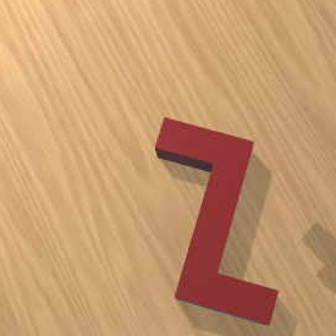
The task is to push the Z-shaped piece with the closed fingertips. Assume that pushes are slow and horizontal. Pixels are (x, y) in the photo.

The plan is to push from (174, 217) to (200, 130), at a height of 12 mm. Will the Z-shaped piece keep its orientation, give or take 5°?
No
